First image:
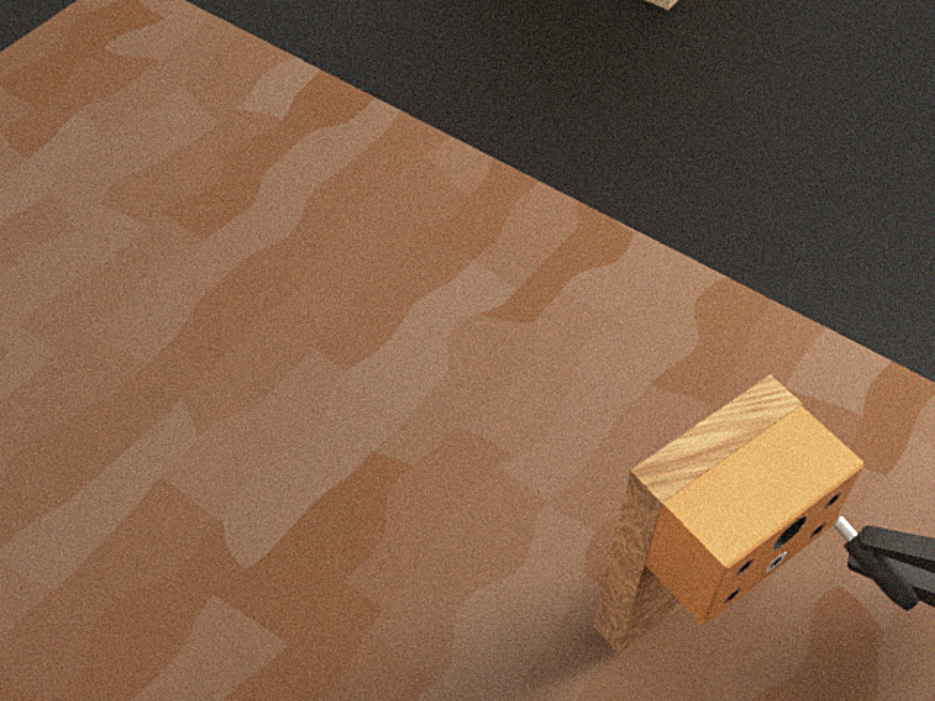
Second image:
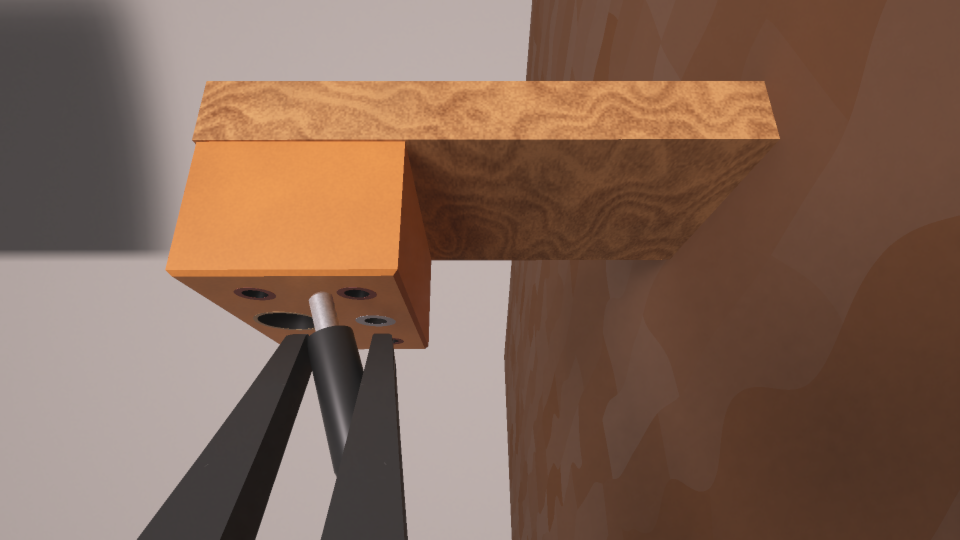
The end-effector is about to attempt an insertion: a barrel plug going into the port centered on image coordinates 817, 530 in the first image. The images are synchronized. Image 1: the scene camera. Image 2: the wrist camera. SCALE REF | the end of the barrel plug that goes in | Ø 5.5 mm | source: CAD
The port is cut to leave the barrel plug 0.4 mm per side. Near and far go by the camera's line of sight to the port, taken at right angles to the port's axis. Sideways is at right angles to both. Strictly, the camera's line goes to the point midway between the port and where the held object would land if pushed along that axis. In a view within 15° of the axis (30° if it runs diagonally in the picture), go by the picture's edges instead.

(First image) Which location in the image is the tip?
(835,518)
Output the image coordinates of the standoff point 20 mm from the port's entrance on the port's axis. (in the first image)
(853,564)
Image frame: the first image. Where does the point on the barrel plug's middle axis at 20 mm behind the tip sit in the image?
(867,555)
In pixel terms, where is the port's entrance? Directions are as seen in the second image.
(356,293)
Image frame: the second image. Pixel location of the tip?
(320,295)
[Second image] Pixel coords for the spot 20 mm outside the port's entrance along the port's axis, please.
(349,374)
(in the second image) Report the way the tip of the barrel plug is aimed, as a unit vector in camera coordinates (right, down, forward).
[-0.35, -0.82, 0.45]
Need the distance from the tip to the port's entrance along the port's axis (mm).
2.4
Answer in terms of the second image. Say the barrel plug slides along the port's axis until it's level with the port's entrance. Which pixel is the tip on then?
(321,286)
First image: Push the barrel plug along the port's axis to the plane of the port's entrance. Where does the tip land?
(831,514)
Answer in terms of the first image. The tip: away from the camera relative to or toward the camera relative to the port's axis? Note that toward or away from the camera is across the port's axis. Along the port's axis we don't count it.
toward
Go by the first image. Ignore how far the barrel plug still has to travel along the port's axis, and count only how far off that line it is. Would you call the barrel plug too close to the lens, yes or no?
Yes
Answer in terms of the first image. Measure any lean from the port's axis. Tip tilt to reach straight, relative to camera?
20.4° away from the camera.
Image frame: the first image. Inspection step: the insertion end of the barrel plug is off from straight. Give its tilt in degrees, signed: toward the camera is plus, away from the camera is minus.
20.4°
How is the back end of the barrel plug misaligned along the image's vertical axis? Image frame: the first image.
Tilted down
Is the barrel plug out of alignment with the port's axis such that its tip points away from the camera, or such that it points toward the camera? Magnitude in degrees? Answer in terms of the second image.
12.1° away
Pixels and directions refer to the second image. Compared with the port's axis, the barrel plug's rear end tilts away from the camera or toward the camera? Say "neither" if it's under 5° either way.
toward
